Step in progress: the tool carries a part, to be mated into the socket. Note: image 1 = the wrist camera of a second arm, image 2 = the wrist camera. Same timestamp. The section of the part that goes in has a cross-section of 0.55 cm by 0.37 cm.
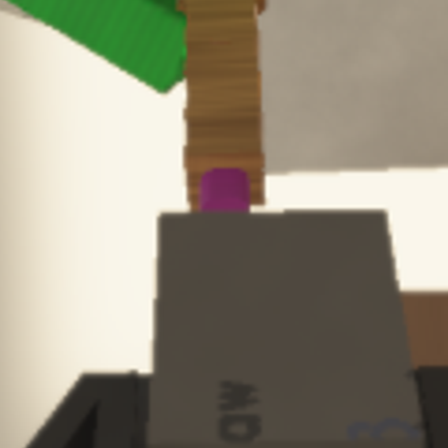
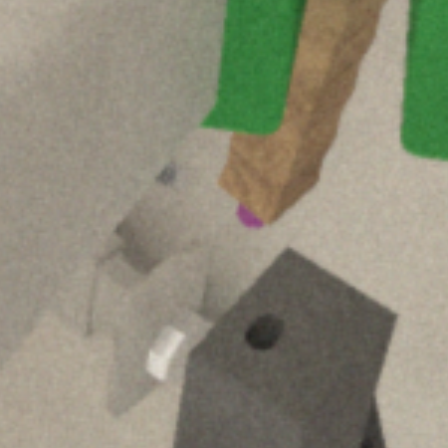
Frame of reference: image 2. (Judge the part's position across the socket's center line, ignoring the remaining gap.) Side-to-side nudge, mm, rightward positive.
3.7 mm

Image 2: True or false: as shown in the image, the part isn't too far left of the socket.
False

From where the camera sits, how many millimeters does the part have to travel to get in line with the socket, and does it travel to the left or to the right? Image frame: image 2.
3.7 mm, to the right

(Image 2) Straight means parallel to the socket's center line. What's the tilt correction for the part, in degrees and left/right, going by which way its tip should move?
5.6° right

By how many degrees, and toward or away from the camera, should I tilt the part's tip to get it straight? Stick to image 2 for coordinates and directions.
2.6 degrees, toward the camera.

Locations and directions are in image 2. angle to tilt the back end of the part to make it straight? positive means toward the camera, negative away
-2.6°
